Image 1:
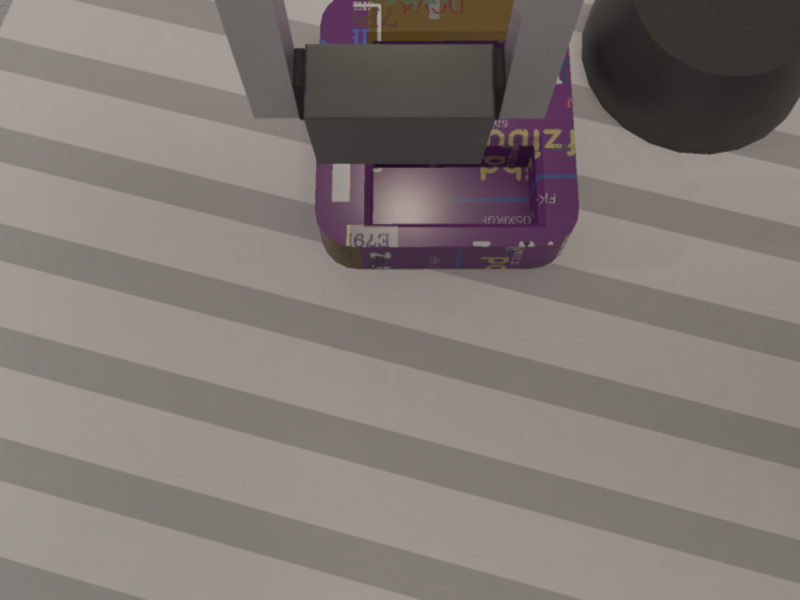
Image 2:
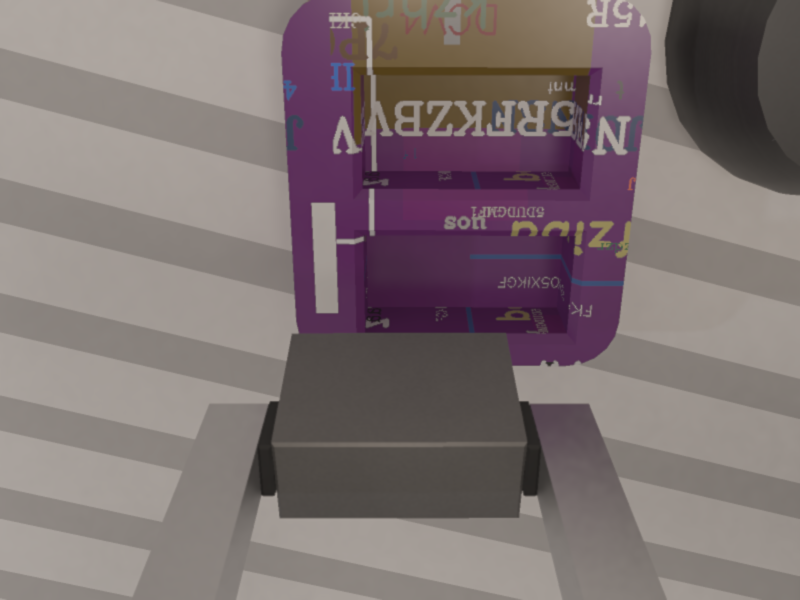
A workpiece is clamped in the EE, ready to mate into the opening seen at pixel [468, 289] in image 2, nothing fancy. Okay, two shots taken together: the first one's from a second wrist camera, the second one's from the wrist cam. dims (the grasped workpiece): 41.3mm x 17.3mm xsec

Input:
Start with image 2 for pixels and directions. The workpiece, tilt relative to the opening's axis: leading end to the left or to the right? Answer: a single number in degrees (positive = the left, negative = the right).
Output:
0
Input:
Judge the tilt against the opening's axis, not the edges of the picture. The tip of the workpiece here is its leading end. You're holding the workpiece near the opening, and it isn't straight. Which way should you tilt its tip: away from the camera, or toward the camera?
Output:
away
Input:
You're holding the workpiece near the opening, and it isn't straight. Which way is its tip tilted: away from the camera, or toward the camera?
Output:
toward
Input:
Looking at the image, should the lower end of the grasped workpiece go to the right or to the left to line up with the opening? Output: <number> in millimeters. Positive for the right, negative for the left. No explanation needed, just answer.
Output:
16.1
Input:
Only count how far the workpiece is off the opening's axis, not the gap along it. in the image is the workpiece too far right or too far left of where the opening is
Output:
too far left
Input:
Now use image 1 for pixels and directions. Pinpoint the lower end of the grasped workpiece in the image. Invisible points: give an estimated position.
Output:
[399, 131]
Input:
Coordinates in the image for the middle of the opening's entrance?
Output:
[454, 181]
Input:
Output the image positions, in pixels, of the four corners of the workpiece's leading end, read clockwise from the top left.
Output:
[320, 101], [477, 101], [478, 162], [319, 162]
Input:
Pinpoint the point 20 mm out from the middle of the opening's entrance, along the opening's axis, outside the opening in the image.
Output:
[458, 150]
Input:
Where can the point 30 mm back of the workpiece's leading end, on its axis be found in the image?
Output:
[399, 85]
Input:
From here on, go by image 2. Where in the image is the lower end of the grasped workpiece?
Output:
[398, 367]
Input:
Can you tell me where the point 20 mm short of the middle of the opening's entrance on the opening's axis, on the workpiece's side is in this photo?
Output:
[474, 325]
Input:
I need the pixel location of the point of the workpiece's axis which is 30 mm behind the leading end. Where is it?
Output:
[399, 473]
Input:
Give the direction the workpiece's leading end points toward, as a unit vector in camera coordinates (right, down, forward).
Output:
[0.00, -0.54, 0.84]
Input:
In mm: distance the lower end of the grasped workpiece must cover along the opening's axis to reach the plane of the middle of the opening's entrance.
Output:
35.0 mm
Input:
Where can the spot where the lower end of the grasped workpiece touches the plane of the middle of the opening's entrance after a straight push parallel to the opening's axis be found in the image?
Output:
[400, 296]
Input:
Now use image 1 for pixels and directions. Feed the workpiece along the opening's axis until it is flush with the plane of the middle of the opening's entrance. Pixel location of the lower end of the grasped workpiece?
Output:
[400, 187]
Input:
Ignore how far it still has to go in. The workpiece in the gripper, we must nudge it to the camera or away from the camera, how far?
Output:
Away from the camera, 3.0 mm.
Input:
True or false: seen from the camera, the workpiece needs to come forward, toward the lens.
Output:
False
